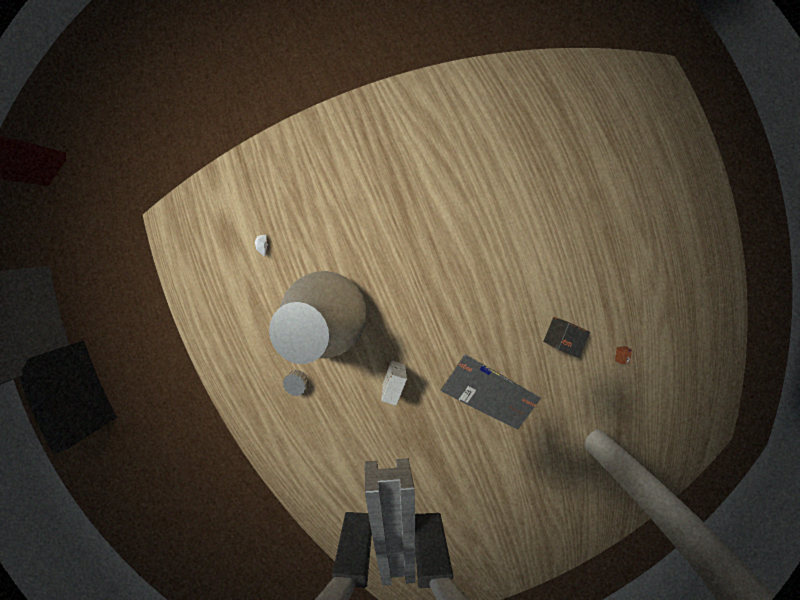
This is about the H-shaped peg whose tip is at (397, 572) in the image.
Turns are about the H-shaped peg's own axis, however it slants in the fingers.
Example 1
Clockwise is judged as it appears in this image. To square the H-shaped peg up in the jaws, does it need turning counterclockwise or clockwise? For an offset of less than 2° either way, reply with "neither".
clockwise
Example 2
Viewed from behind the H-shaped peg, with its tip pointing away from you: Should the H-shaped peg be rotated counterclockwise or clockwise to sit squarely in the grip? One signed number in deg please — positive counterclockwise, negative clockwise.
-5
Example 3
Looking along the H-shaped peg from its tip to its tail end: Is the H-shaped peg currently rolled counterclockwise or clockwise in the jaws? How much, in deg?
clockwise, 5°
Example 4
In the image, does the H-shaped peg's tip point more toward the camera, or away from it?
away
